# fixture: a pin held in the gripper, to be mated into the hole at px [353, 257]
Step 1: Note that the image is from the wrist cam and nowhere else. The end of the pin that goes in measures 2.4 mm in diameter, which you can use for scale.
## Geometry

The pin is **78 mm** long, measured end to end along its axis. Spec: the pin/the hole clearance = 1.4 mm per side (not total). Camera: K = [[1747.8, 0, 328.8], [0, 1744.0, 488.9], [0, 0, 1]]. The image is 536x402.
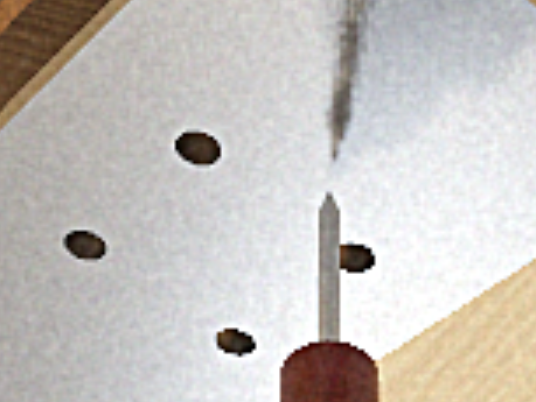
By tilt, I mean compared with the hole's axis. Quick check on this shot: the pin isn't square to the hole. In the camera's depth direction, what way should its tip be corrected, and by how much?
Toward the camera, 6°

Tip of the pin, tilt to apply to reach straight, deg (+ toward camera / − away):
6°

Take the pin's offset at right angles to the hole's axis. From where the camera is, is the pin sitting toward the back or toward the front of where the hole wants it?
front

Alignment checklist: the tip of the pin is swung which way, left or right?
left

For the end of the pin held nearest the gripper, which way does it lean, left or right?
right

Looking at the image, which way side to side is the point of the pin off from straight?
Left

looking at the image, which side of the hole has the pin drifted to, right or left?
left

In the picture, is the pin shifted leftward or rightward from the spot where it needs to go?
It's shifted leftward.

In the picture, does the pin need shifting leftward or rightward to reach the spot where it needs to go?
It needs shifting rightward.
